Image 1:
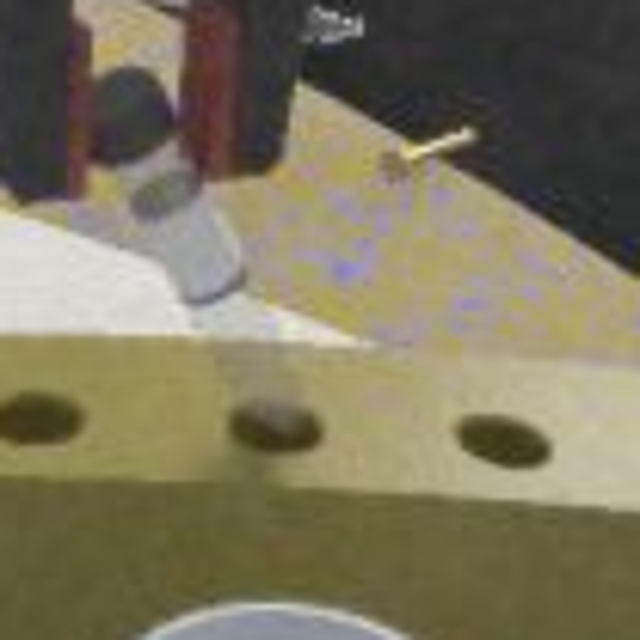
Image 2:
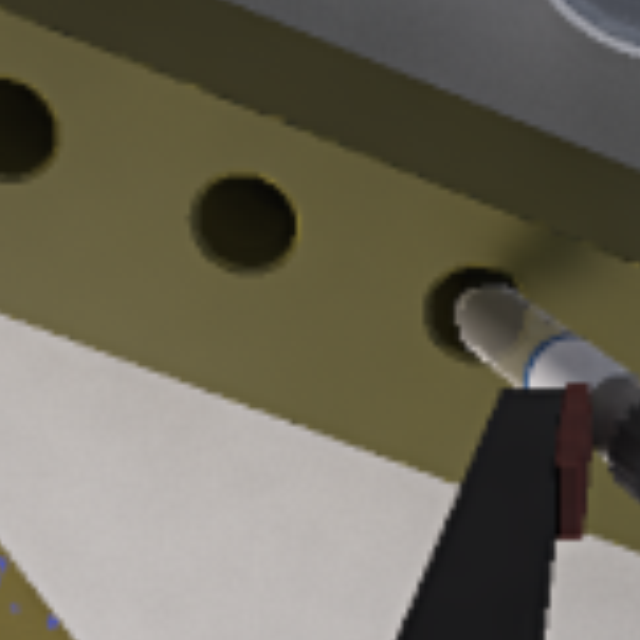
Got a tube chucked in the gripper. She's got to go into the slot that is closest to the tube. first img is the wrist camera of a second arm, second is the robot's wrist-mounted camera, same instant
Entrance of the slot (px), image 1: [274, 425]
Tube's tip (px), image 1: [290, 428]
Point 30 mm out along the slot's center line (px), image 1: [298, 190]
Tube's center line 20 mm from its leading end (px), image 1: [226, 307]
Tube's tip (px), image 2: [467, 300]
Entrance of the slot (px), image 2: [477, 314]
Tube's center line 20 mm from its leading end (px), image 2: [542, 358]
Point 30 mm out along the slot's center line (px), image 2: [444, 425]
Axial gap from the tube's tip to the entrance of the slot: 0.6 mm
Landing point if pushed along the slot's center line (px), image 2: [467, 298]
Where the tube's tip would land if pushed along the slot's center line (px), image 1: [290, 433]

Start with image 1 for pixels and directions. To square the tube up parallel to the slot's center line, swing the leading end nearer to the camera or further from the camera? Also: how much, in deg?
17° nearer

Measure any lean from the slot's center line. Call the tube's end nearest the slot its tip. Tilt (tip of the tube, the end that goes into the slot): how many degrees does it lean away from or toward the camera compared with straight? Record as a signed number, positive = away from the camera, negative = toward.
17°

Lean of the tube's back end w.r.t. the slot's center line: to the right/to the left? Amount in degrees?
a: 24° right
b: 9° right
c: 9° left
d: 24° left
d
